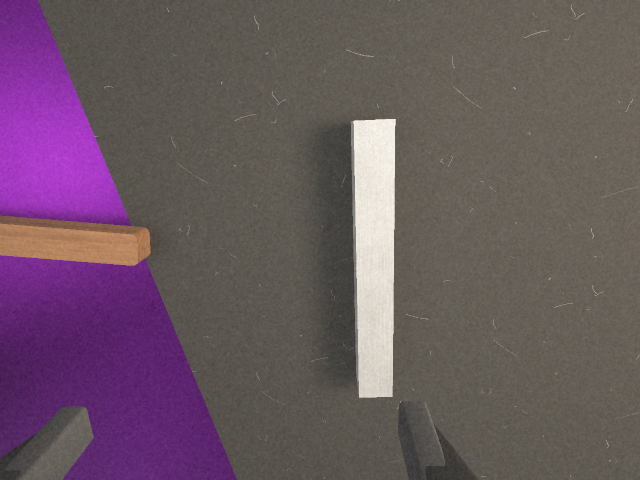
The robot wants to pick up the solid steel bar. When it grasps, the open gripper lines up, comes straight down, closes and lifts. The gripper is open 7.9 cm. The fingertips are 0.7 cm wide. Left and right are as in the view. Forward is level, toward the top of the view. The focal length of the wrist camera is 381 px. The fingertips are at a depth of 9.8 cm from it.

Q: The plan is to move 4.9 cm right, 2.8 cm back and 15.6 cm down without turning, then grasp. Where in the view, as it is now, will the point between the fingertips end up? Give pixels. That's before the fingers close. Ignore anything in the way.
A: [368, 283]

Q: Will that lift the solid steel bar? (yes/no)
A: yes

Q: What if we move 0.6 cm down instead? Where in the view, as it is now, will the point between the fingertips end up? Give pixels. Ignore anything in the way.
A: [247, 405]

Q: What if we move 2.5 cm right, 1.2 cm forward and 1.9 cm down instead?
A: [339, 340]

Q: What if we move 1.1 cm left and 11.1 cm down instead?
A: [265, 268]

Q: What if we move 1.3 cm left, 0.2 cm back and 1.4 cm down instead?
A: [209, 390]

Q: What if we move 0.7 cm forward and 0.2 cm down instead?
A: [243, 392]

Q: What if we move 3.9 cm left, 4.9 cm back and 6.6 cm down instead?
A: [194, 402]

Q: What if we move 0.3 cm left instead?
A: [230, 419]

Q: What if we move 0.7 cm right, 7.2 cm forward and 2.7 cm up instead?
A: [225, 129]
